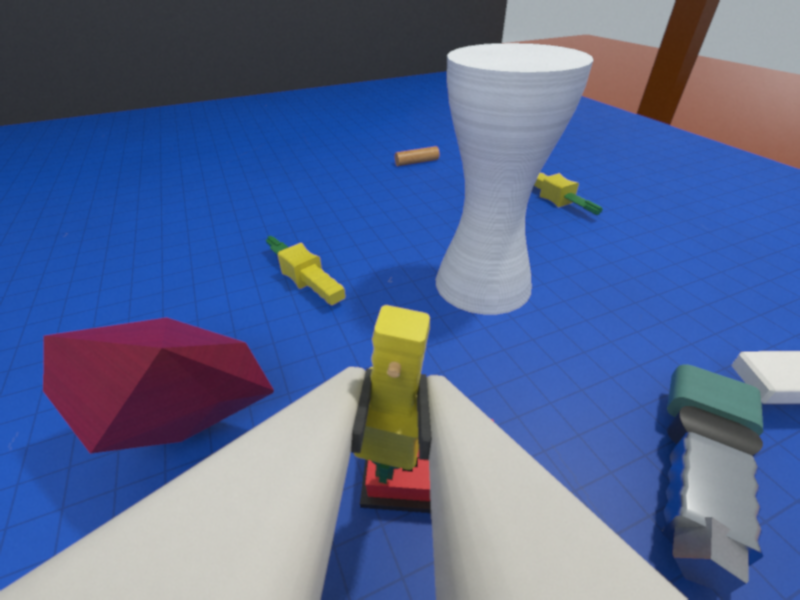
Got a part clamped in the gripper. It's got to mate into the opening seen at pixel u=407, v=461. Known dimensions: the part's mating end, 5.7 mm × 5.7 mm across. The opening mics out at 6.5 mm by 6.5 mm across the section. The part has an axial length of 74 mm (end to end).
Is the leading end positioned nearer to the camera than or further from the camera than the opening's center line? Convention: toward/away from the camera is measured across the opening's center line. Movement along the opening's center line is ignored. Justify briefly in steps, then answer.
Leading end at (384, 474), opening at (407, 461)
Gap along the axis ≈ 3.6 mm
Pushed straight in, it lands at (385, 479)
Its miss has a component of 16.3 px nearer to the camera
Scale that way ≈ 3.06 px/mm
Offset = 16.3 / 3.06 = 5.3 mm
So: nearer

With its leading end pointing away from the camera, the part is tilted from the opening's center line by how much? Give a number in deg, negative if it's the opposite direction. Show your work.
Leading end at (384, 474)
50 mm back along its center line: (394, 391)
If it were straight, that would be at (375, 391)
The difference has a component of 1.0 px nearer to the camera
At about 3.8 px/mm, that's 1.0 / 3.8 = 0.3 mm
Its rear end leans asin(0.3 / 50) = 0° that way
So: 0

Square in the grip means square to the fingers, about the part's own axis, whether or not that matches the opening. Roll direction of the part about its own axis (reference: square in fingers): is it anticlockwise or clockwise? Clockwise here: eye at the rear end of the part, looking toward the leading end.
clockwise

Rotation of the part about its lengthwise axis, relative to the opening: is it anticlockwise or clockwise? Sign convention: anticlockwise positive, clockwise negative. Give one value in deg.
-8

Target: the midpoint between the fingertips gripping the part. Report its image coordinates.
(395, 379)

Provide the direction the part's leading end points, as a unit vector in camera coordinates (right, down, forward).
[-0.06, 0.68, 0.73]
